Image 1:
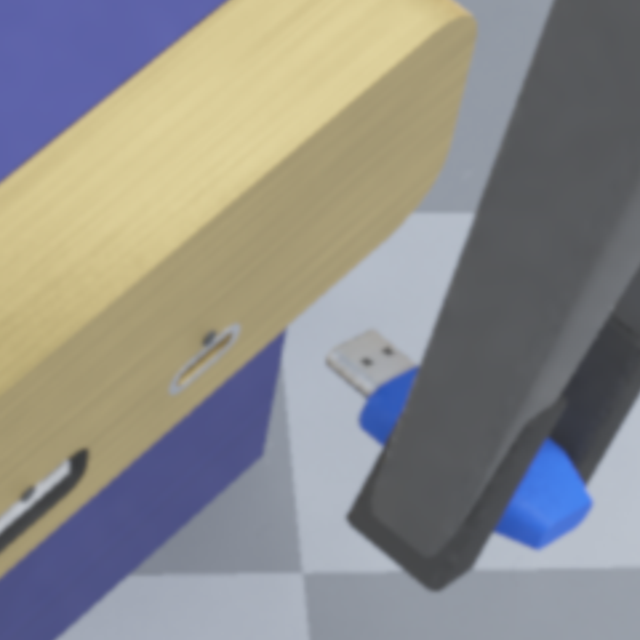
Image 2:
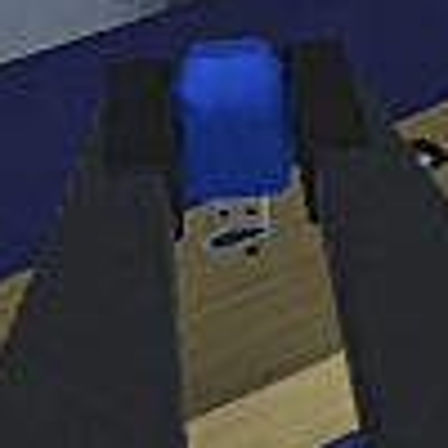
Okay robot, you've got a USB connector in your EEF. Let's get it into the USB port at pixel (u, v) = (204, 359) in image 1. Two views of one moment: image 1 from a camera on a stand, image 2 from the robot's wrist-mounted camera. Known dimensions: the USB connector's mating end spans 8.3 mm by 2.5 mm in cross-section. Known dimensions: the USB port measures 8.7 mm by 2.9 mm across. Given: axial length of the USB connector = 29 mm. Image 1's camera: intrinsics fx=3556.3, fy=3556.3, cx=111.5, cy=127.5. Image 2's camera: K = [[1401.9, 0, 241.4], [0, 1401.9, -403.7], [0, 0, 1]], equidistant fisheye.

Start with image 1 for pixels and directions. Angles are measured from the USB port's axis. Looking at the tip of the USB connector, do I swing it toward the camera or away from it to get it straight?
Toward

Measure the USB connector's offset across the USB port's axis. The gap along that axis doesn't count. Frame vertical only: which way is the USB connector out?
Toward the top

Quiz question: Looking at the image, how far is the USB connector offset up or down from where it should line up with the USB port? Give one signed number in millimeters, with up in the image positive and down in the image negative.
+10.5 mm

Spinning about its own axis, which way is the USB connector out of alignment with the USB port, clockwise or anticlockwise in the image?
It's out clockwise.

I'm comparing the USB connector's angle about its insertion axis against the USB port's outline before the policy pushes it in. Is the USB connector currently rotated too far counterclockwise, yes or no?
No.

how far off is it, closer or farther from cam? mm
closer, 8.2 mm

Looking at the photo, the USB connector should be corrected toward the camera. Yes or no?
No
